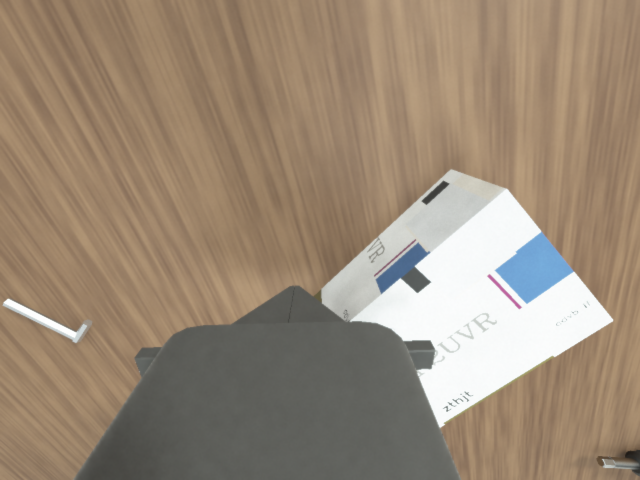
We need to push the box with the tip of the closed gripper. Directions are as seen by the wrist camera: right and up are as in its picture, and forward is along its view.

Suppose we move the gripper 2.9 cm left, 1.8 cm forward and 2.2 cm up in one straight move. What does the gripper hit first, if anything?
Nothing

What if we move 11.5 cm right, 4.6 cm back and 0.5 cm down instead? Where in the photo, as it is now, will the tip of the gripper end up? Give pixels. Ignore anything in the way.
[596, 324]

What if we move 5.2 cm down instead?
[295, 386]
